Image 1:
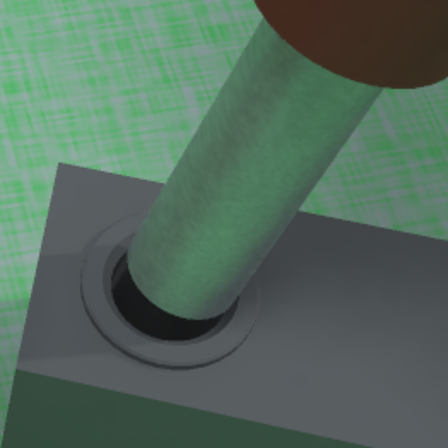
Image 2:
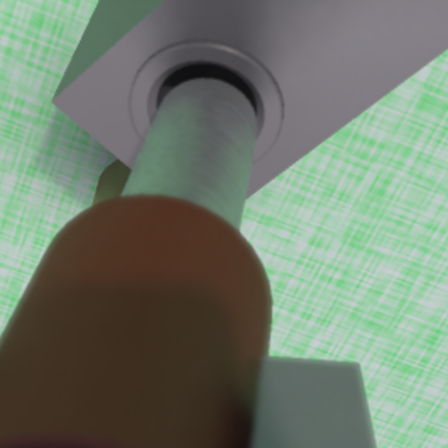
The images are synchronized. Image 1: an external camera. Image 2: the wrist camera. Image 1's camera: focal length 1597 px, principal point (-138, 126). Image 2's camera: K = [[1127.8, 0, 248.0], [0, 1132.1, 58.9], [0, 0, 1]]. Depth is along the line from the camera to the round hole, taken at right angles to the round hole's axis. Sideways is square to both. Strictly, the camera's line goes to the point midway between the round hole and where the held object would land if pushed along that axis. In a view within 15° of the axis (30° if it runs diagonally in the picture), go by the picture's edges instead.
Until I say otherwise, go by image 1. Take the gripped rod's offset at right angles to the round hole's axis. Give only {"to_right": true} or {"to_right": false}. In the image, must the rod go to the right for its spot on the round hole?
{"to_right": false}

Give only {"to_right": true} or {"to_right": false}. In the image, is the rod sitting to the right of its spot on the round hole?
{"to_right": true}

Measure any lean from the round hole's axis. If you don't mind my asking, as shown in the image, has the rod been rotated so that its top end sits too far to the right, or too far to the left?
Its top end sits 9° too far to the right.

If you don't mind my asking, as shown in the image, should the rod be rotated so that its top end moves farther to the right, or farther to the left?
Its top end should move 9° farther to the left.

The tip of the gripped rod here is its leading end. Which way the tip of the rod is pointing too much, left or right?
It points too much to the left.

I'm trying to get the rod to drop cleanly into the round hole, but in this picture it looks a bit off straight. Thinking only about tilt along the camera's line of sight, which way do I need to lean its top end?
Toward the camera

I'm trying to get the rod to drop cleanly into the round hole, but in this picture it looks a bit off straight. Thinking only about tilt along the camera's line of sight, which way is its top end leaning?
Away from the camera

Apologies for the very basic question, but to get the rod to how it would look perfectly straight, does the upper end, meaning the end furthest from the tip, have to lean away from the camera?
No
